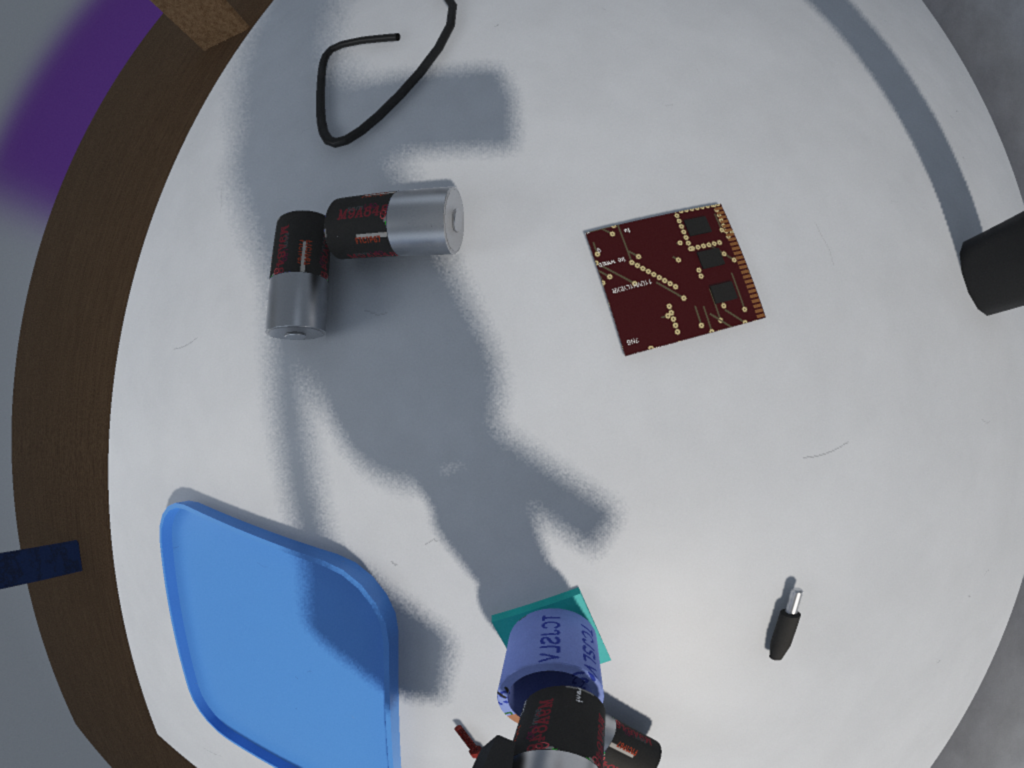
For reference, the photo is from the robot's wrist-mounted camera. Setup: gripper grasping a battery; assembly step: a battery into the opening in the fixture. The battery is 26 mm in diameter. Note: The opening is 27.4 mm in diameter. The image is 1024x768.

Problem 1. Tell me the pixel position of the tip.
(564, 713)

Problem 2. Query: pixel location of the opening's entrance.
(550, 700)

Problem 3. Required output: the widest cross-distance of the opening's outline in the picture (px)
85 px

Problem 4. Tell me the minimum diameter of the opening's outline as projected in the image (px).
55 px

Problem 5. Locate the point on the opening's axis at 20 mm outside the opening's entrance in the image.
(547, 744)

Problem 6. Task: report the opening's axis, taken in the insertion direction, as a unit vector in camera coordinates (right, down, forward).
[0.11, 0.00, 0.99]

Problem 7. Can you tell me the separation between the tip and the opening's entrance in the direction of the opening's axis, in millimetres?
4.6 mm

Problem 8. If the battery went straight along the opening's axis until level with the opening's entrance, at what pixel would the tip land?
(564, 704)

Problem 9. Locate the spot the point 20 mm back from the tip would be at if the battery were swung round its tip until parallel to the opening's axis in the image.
(563, 759)

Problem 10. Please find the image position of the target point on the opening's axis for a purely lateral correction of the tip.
(549, 709)

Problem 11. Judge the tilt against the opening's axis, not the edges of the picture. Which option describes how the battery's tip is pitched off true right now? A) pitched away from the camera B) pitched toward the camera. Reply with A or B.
A

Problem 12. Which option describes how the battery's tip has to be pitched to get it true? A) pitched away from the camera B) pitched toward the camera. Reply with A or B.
B

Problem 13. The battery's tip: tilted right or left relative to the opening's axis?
Right

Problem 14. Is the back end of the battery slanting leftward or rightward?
It slants leftward.

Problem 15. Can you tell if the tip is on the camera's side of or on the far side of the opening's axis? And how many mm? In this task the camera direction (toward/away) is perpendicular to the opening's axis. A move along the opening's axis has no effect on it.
Far side, 2.0 mm
